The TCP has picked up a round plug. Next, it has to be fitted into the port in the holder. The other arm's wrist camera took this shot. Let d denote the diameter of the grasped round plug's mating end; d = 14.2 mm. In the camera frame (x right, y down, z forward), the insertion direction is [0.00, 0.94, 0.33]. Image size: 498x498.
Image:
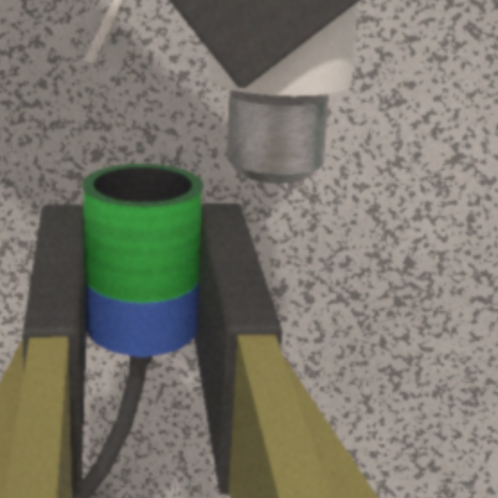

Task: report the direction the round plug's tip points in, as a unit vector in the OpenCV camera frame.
[-0.01, 0.96, 0.29]
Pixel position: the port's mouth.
(142, 184)
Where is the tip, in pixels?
(274, 173)
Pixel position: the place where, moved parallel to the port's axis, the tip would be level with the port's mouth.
(273, 184)
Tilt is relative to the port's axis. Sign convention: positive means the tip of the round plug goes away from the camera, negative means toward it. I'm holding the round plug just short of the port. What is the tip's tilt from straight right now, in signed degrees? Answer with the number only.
-3
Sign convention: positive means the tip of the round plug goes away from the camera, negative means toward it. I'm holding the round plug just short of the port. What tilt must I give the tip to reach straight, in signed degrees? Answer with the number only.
3
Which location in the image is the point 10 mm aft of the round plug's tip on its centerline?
(277, 107)
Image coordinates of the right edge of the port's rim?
(192, 185)
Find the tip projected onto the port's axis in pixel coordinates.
(142, 172)
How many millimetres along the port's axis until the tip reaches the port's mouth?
1.8 mm
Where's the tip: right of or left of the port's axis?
right
